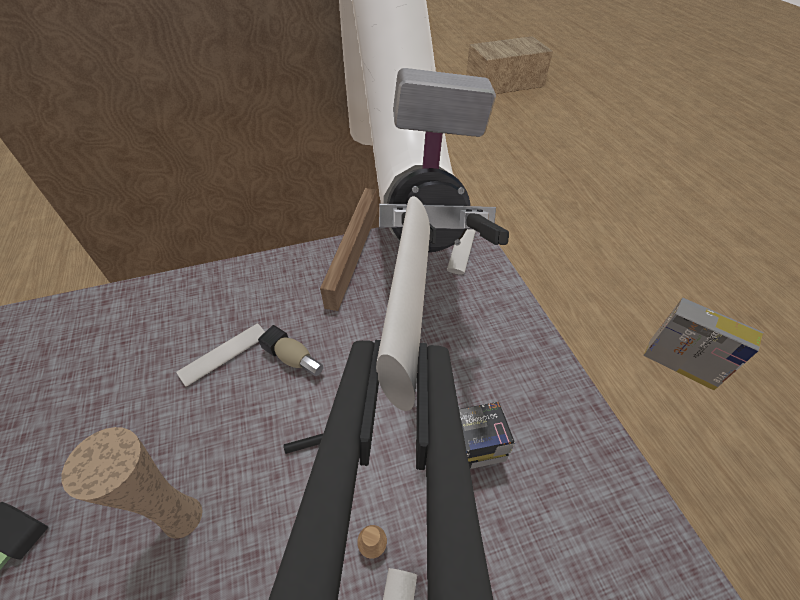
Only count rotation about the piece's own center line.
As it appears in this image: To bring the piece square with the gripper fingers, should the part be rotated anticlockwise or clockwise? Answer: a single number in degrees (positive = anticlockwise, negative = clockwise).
-18

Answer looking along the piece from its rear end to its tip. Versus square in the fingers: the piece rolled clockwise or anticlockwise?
Anticlockwise
